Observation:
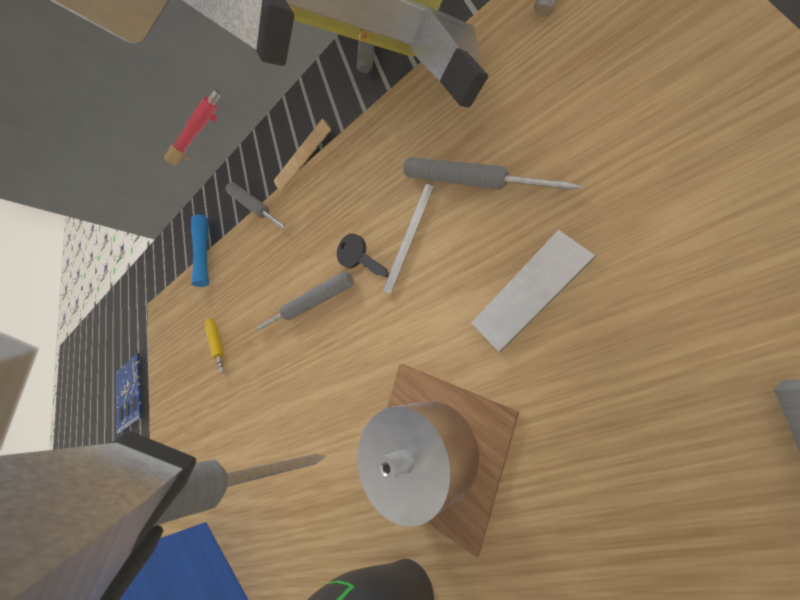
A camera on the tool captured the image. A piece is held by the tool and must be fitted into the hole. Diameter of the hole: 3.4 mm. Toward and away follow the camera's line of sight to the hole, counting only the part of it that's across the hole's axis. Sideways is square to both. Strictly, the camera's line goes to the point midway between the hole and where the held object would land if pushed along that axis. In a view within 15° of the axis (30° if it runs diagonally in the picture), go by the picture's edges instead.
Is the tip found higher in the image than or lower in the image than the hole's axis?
Higher
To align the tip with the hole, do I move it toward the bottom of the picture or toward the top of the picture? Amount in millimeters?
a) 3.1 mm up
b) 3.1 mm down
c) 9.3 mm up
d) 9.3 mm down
d
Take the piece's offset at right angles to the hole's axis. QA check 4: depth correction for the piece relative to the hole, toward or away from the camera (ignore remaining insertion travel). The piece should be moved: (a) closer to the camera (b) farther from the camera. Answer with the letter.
a
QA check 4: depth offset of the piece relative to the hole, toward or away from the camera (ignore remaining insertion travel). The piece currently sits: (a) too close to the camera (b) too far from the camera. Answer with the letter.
b
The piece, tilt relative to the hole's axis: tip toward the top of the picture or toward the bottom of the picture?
Down
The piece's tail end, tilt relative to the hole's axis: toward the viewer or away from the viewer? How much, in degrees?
Away, 1.4°
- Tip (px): (326, 456)
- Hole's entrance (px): (385, 468)
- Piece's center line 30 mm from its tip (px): (228, 479)
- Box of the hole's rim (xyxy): [381, 463, 389, 474]
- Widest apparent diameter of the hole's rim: 11 px
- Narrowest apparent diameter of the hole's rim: 8 px
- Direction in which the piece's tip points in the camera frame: [0.57, 0.18, 0.80]
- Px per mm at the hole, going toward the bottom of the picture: 3.2
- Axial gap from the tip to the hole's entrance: 24.4 mm
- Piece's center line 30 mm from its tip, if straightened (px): (230, 483)
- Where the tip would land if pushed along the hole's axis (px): (375, 441)
